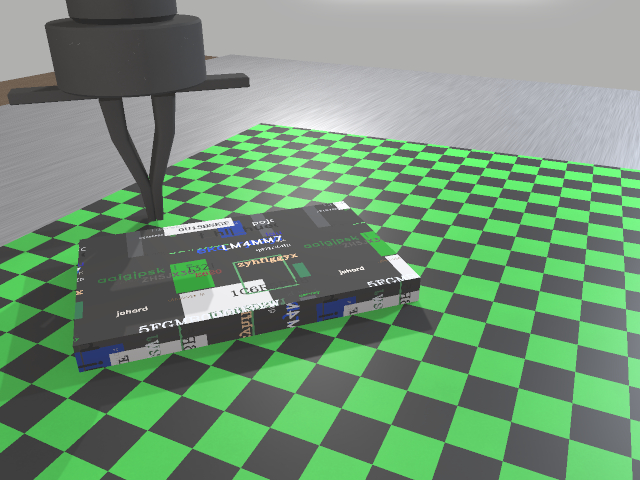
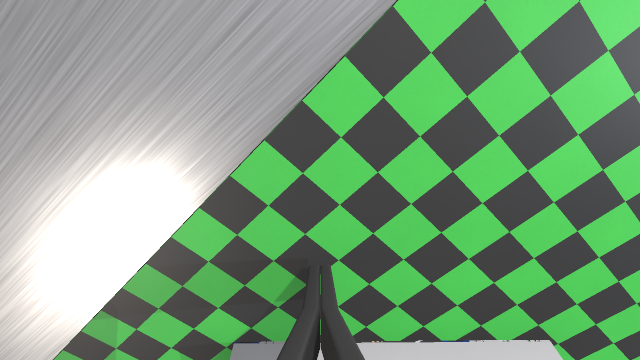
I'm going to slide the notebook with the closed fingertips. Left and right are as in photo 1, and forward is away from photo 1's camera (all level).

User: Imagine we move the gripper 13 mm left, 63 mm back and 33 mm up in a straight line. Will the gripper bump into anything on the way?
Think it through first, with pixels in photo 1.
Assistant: Path of the gripper's tip: (154, 213) to (86, 206)
Height above the table: 5 mm to 37 mm
Nothing is in the way.
Answer: No
